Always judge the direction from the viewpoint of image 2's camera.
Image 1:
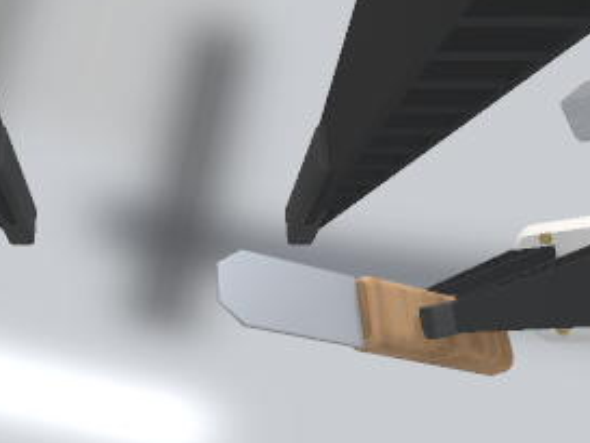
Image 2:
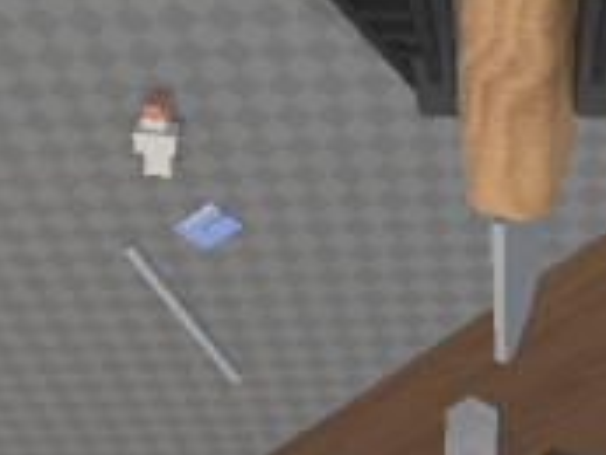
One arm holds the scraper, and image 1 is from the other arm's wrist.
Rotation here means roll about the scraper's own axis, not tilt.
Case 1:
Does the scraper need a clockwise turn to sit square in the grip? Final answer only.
No
